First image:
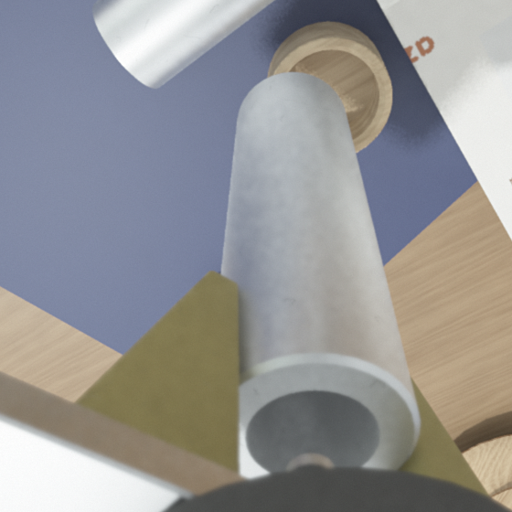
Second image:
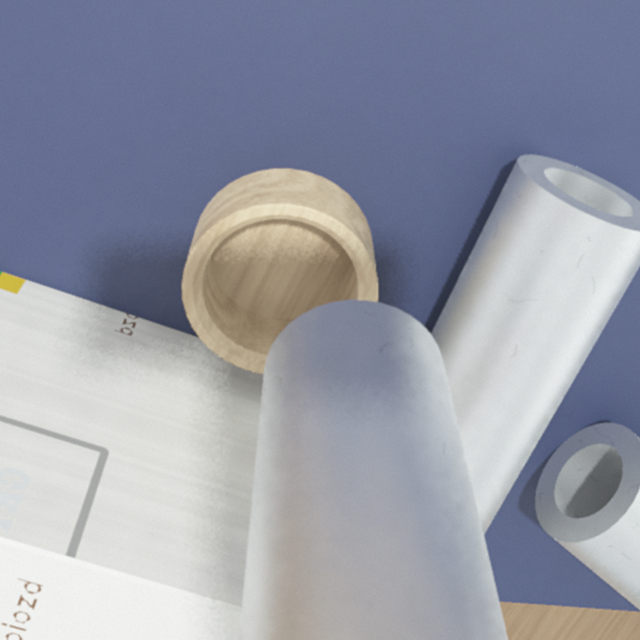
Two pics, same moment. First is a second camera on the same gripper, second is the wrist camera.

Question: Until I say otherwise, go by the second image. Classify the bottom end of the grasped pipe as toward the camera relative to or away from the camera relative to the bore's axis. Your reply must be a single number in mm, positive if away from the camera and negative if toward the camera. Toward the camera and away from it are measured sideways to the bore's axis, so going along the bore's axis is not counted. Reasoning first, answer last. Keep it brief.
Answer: The second image: tip at [354, 378], bore at [280, 294]
The first image: tip at [291, 127], bore at [329, 102]
Let g be the gap along the axis, d the offset away from the second image's camera, and s the offset to the right in the second image
s ≈ 15.7 mm
In the second image it looks 15.1 mm out along the axis: 0.5 g + 0.86 d - 0.07 s = 15.1
In the first image it looks 4.7 mm out along the axis: 0.35 g - 0.63 d - 0.69 s = 4.7
Solving: g = 38.3 mm, d = -3.4 mm
Final answer: -3.4
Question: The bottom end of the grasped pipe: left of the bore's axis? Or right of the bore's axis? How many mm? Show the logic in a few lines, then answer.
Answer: Tip at [354, 378], bore at [280, 294]
Gap along the axis ≈ 38.0 mm
Pushed straight in, it lands at [347, 281]
Its miss has a component of 67.4 px right
Scale that way ≈ 4.3 px/mm
Offset = 67.4 / 4.3 = 15.7 mm
Final answer: Right, 15.7 mm
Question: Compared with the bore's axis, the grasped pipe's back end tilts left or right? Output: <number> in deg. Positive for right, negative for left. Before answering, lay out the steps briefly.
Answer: Tip at [354, 378]
50 mm back along its center line: [368, 589]
If it were straight, that would be at [368, 589]
The difference has a component of 0.0 px left
At about 7.14 px/mm, that's 0.0 / 7.14 = 0.0 mm
Its back end leans asin(0.0 / 50) = 0° that way
Final answer: 0
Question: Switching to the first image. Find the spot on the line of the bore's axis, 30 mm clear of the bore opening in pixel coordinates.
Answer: [336, 135]
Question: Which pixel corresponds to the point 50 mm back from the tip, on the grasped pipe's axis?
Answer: [296, 203]
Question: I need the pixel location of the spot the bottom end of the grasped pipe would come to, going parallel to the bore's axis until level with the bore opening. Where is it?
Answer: [289, 86]
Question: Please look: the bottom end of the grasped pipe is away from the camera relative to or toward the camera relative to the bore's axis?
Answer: Toward
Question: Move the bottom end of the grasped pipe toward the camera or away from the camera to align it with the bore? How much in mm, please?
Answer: Away, 8.4 mm
